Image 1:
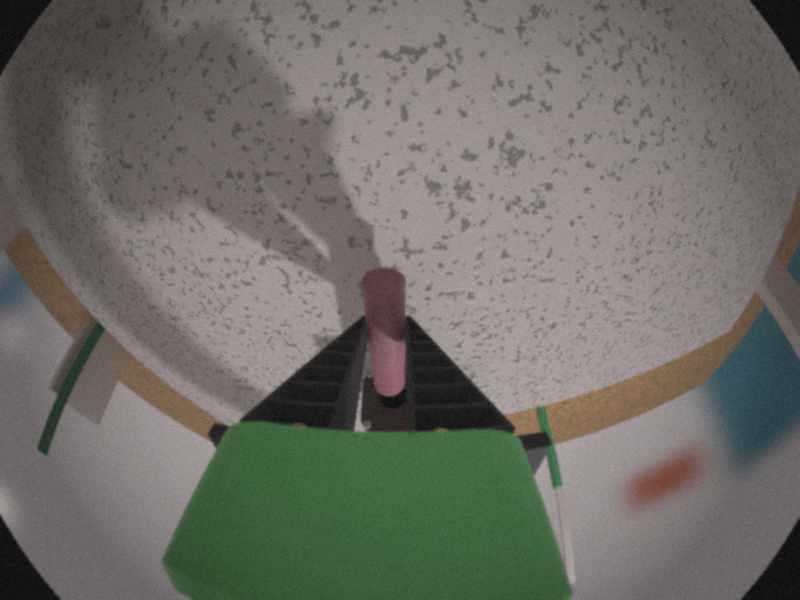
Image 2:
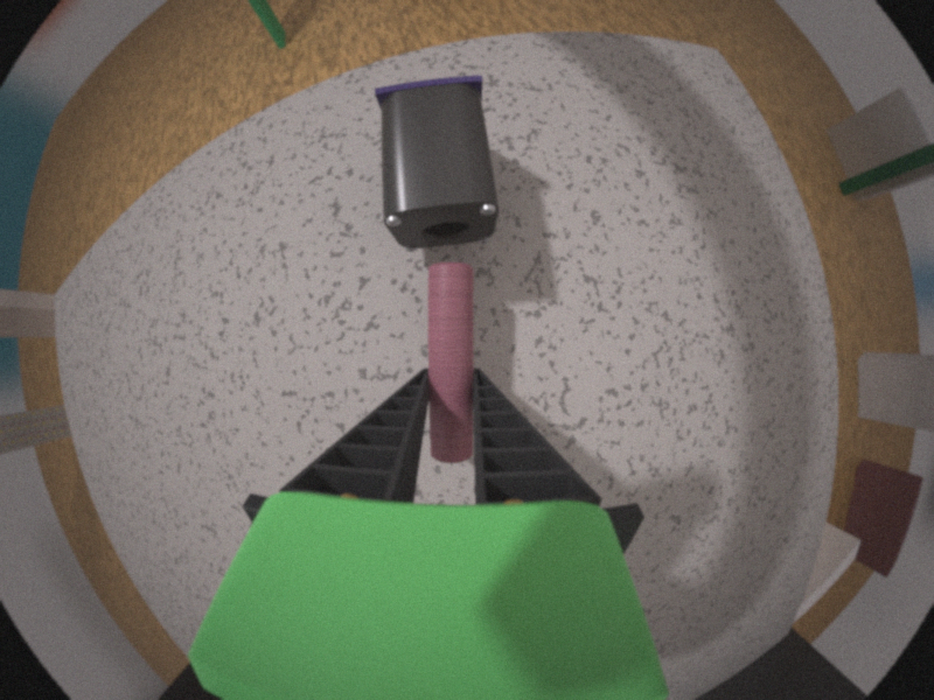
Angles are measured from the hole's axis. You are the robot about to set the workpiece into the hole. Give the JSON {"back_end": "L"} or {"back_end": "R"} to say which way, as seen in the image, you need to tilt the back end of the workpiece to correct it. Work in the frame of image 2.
{"back_end": "R"}
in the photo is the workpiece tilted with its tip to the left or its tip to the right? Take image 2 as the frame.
right
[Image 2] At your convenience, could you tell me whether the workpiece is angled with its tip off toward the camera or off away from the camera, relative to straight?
Toward
